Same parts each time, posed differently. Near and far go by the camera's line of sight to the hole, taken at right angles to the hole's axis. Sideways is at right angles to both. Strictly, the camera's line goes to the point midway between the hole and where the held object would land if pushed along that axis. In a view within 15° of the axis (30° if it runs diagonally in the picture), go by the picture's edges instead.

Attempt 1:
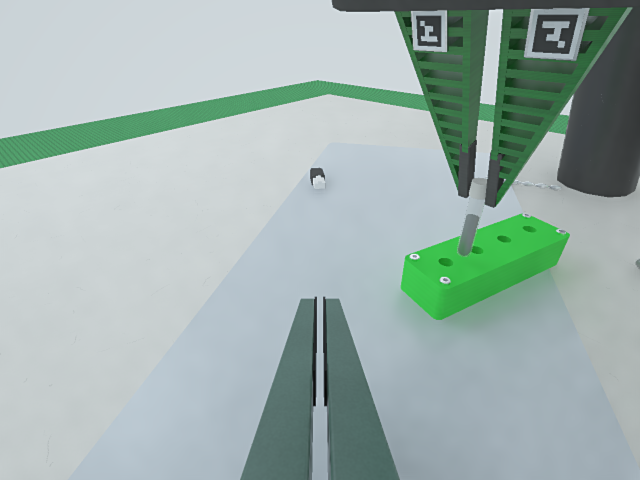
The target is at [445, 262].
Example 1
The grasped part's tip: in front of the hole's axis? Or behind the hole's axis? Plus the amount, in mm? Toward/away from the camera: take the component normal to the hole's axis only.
Behind, 5.4 mm

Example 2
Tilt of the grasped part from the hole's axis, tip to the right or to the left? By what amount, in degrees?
0°

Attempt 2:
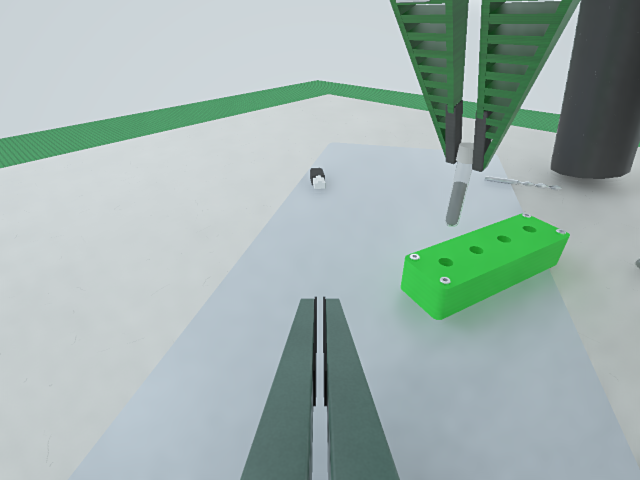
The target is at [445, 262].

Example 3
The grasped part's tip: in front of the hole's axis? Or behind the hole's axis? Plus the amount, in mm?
Behind, 7.4 mm

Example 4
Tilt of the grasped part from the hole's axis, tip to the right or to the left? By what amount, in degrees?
Left, 1°

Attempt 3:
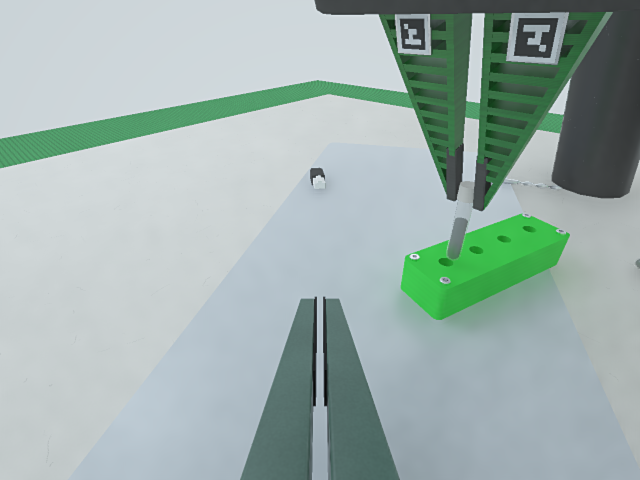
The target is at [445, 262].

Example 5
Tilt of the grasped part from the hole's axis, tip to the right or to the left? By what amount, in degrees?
0°

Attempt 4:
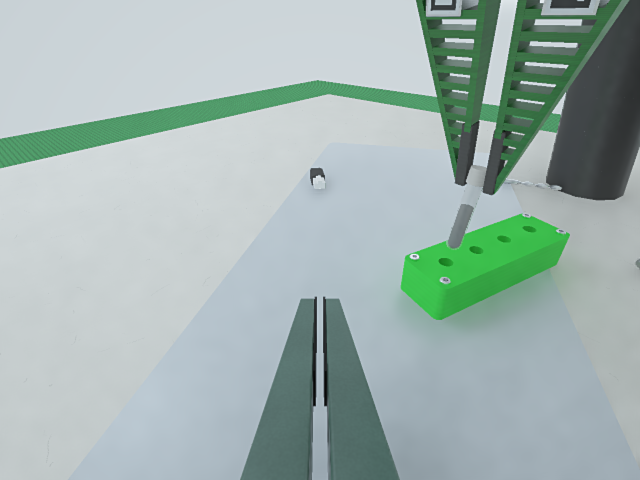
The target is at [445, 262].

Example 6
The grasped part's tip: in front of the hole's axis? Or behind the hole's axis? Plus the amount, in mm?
In front, 3.2 mm

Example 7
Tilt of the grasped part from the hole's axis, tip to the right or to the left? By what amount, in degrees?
Left, 6°

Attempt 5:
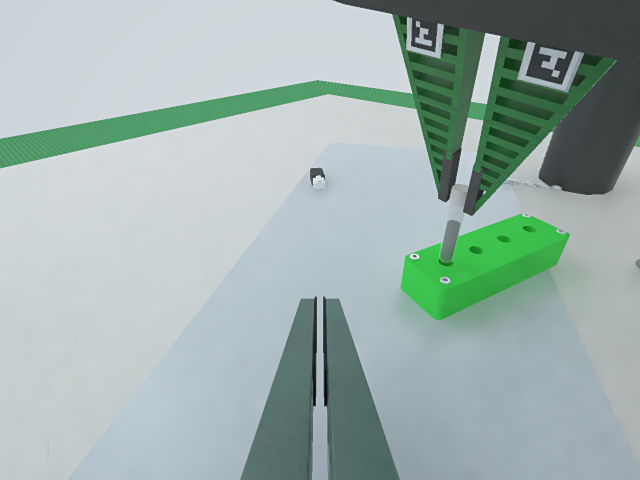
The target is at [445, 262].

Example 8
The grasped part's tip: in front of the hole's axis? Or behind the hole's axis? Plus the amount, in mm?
In front, 1.5 mm

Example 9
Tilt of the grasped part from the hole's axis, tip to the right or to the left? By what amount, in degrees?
0°

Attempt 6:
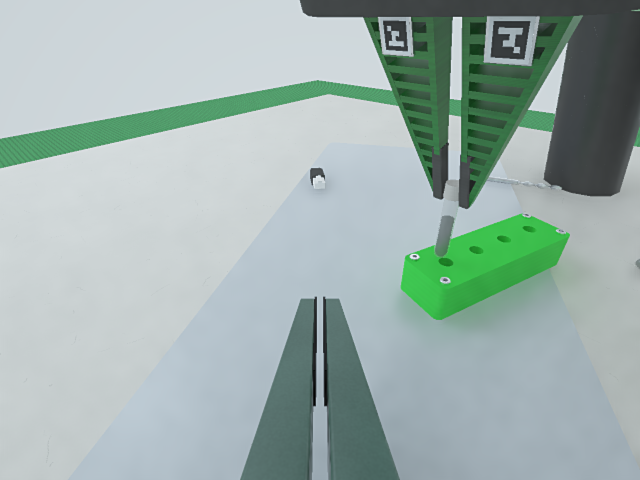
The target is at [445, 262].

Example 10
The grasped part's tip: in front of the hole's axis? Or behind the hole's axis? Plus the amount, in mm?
Behind, 1.3 mm

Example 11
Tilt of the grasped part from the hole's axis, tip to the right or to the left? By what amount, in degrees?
0°

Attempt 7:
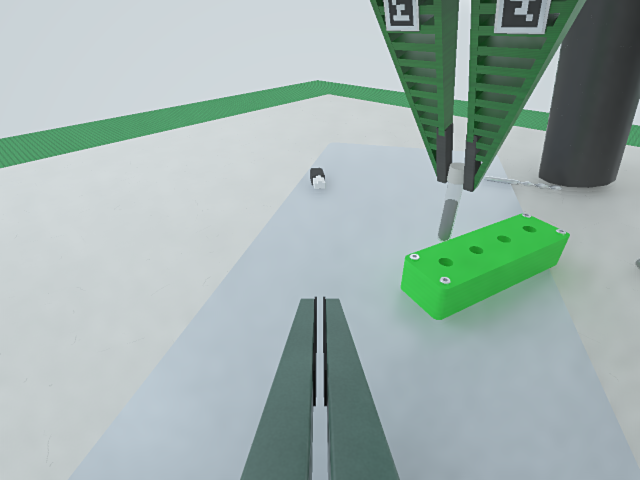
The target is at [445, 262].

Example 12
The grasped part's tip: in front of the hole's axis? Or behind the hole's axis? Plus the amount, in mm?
Behind, 5.7 mm

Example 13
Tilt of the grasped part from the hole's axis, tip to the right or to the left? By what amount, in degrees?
Left, 1°

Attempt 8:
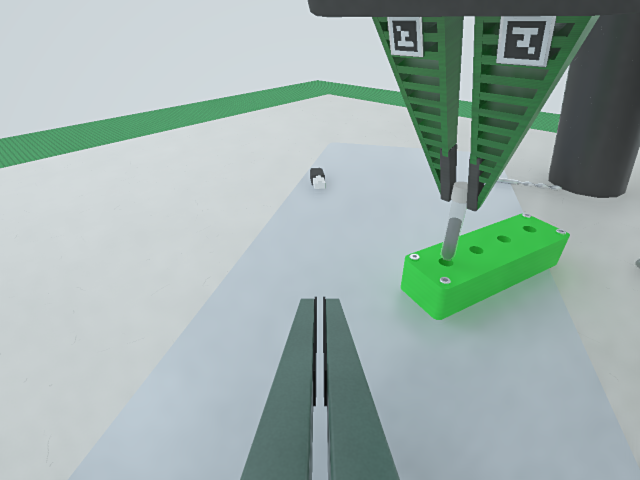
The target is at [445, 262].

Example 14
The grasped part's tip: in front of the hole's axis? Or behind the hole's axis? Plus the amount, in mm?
0.0 mm

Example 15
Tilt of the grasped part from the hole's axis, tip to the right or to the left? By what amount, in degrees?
0°
